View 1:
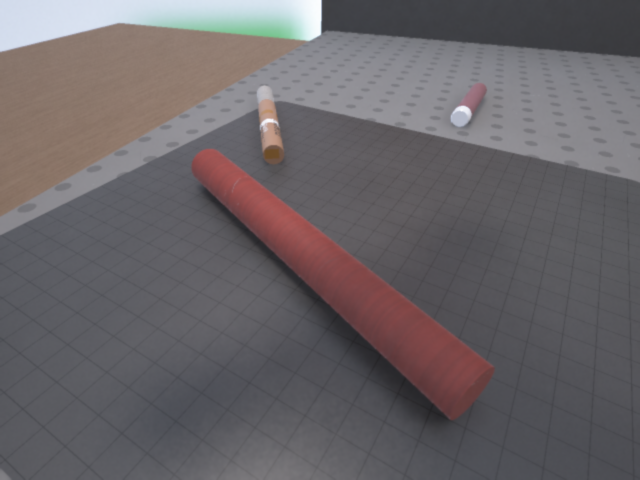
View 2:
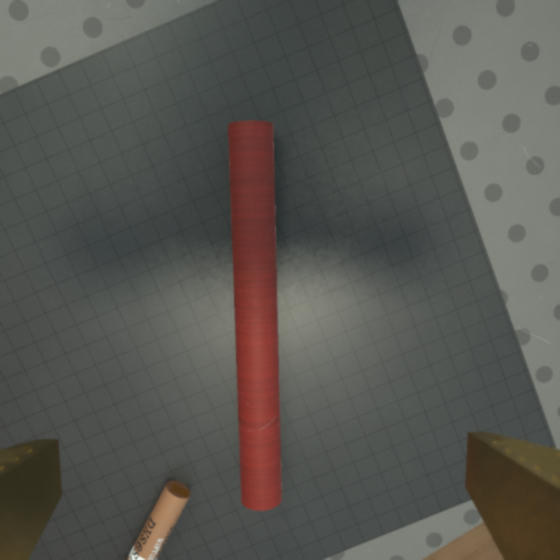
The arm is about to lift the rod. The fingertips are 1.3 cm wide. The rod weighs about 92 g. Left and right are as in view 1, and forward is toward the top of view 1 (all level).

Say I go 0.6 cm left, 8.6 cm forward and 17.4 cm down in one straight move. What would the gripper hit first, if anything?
The rod
